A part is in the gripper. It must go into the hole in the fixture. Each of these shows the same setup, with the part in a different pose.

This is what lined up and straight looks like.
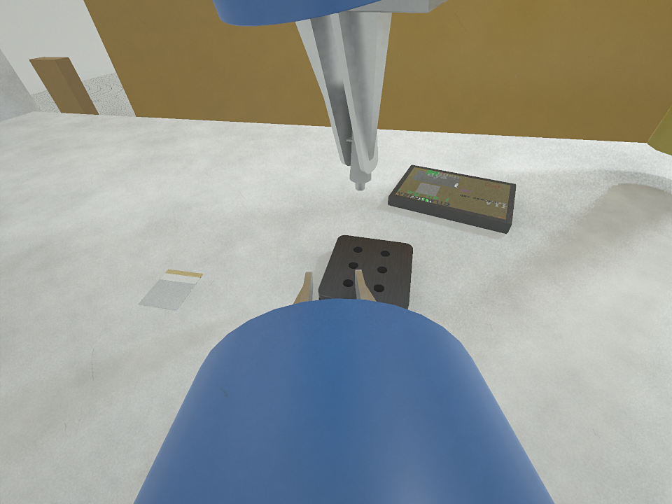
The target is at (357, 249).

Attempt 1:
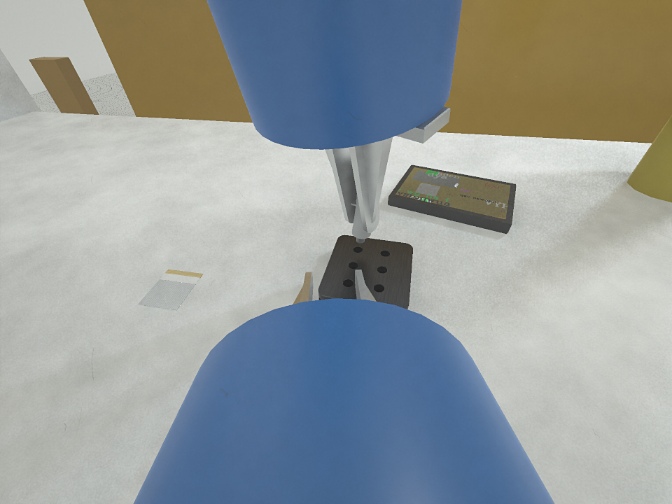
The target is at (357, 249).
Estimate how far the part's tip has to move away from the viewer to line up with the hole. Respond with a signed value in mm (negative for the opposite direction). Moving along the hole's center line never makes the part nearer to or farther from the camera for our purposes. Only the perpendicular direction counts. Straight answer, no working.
3.1
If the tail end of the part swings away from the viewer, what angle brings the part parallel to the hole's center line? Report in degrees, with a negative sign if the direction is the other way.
0

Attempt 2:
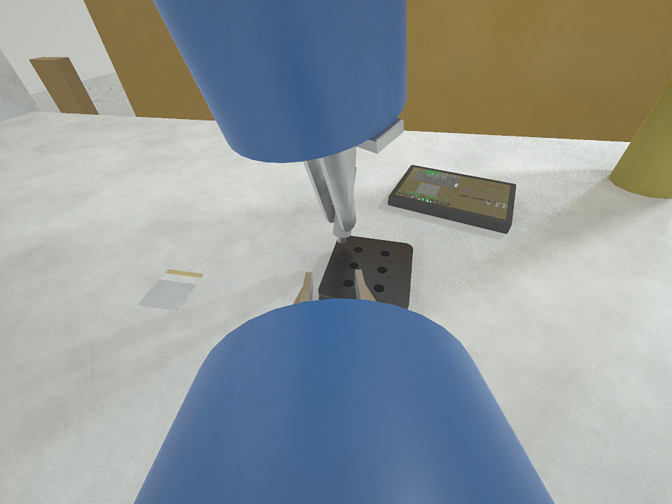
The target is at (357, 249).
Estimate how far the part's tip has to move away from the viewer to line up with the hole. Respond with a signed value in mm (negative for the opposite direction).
-2.0

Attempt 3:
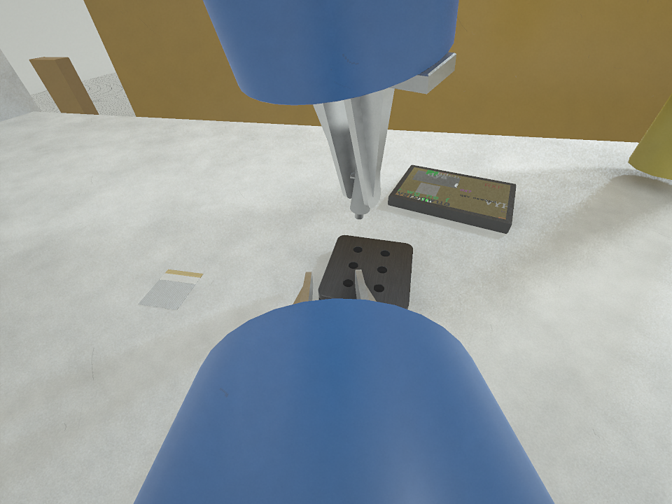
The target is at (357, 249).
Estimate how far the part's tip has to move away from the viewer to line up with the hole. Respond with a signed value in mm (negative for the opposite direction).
0.2
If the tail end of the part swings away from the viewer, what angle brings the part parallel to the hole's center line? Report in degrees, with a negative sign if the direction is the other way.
4

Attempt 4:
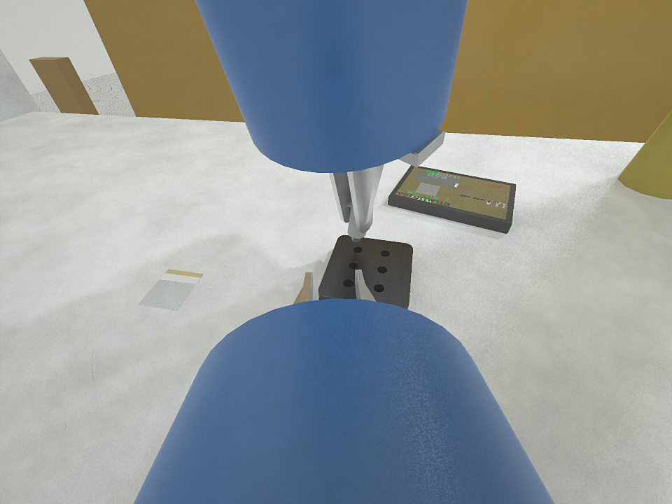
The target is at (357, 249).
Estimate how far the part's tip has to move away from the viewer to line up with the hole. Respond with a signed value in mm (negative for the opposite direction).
-1.1

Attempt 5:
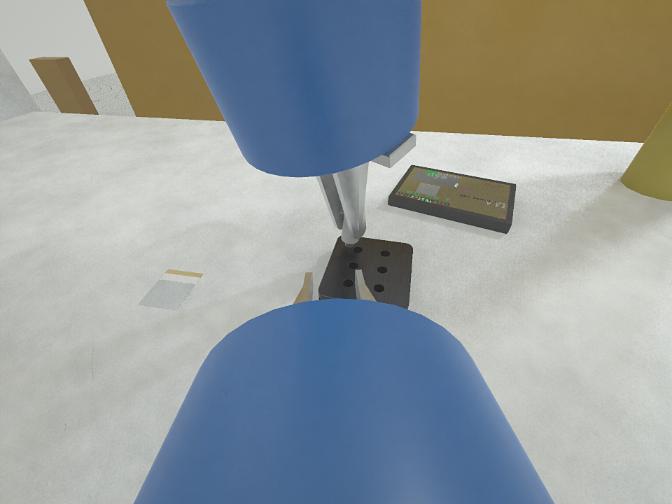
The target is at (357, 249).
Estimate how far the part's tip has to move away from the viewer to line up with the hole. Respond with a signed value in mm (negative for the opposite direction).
-4.2

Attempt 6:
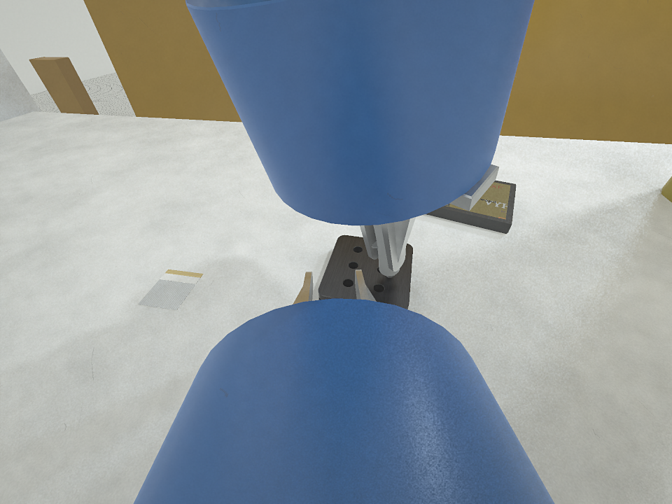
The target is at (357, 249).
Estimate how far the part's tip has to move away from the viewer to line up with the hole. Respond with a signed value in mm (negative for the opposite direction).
23.2

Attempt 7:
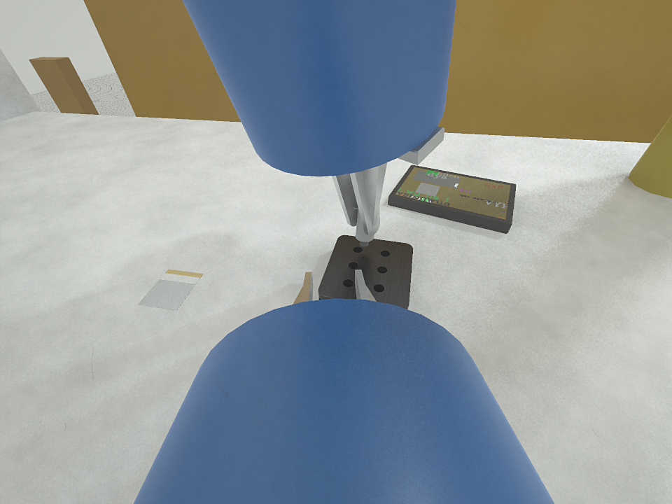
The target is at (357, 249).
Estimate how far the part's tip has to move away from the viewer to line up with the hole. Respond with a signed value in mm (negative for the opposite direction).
1.6
